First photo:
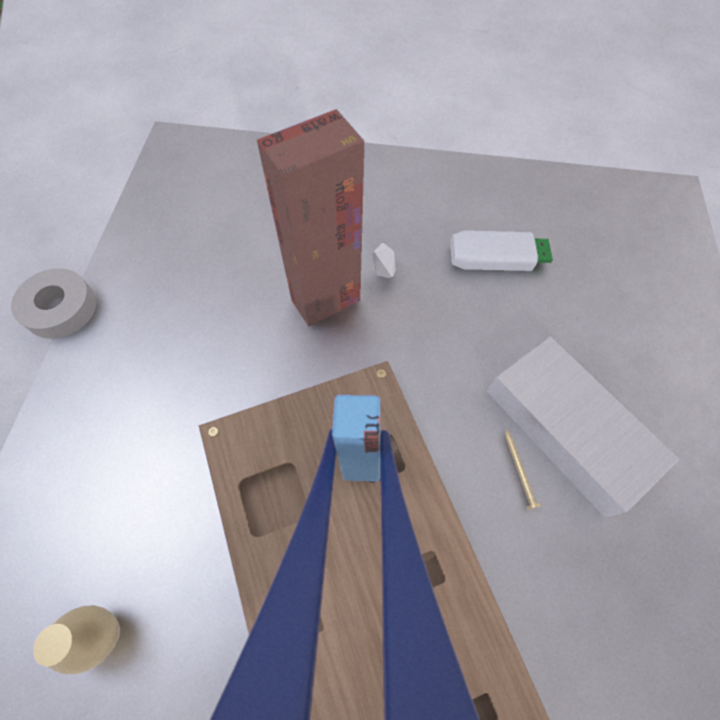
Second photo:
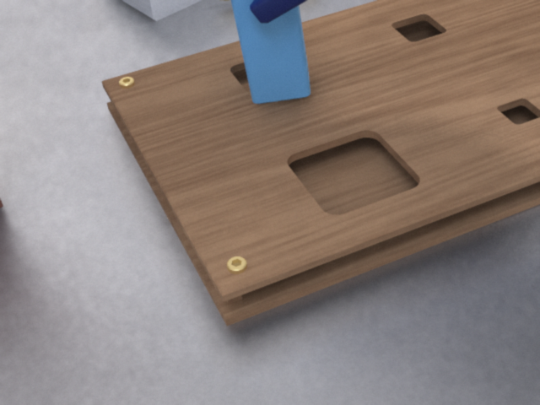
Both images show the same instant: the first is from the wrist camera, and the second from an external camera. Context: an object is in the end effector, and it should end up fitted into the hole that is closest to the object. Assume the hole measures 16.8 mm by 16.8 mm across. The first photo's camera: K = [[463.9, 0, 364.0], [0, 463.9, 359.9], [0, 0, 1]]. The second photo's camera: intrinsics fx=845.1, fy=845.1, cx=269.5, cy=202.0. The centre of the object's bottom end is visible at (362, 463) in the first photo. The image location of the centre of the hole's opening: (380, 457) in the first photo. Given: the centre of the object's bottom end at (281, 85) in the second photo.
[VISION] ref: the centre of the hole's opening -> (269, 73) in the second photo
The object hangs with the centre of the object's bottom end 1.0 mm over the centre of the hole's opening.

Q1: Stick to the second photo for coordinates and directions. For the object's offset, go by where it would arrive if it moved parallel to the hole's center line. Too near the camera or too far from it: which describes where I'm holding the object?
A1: Too near the camera.
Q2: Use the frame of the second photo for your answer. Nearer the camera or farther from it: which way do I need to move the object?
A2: Farther from it.
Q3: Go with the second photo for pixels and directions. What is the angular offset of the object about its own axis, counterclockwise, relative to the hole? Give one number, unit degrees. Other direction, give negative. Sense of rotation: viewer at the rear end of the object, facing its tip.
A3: -23
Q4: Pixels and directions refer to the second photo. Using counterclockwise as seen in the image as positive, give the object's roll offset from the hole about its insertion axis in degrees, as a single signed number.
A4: -23
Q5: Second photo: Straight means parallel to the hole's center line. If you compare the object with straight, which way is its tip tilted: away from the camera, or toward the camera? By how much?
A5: Away from the camera, 3 degrees
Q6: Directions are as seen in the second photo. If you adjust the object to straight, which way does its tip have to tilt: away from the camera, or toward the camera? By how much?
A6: Toward the camera, 3 degrees
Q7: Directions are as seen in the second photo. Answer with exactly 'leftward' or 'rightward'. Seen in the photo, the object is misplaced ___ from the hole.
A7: rightward
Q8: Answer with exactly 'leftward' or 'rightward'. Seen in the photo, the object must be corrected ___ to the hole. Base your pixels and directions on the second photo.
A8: leftward
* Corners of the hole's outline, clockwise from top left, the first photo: (353, 446), (391, 432), (407, 469), (368, 484)
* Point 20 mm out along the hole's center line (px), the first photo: (383, 444)
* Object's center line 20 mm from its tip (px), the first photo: (360, 446)
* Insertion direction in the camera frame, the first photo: [-0.02, 0.43, 0.90]
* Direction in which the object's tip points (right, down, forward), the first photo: [0.03, 0.51, 0.86]
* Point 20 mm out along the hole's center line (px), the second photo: (263, 4)
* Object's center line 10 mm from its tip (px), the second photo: (275, 52)
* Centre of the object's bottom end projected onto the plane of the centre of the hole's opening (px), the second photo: (281, 88)
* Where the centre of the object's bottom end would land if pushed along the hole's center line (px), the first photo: (362, 464)
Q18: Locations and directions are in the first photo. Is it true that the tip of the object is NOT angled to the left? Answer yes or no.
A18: yes
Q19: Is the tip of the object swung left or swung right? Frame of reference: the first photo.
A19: It's swung right.
